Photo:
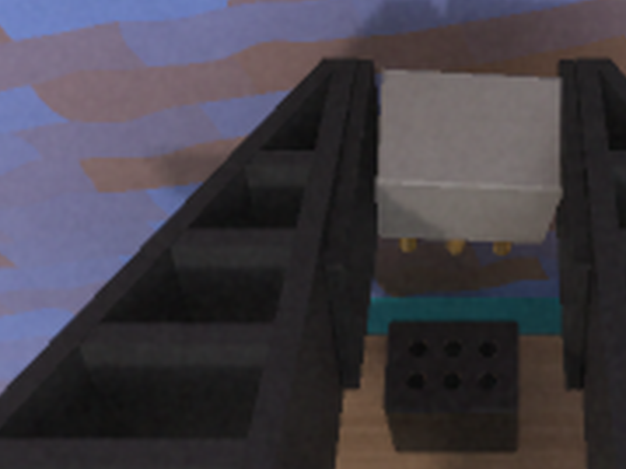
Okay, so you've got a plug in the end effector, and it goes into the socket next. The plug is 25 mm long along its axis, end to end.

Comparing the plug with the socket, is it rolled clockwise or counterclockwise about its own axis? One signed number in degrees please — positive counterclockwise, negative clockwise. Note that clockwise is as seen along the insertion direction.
0
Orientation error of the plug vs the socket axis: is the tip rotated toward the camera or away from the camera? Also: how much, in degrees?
away, 11°
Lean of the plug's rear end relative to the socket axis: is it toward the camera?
yes
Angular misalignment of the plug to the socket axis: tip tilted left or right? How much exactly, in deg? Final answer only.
left, 4°
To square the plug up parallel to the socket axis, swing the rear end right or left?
left
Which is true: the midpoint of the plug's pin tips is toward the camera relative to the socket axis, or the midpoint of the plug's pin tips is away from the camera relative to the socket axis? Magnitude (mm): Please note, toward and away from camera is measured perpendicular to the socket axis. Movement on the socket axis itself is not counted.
toward, 2.8 mm
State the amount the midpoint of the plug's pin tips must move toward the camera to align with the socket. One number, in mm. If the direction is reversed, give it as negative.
-2.8
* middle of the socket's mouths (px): (452, 363)
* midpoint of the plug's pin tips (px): (455, 222)
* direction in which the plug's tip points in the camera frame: [-0.10, 0.38, 0.92]
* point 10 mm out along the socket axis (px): (449, 334)
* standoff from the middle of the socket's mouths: 44.3 mm
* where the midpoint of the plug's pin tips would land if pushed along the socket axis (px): (466, 380)
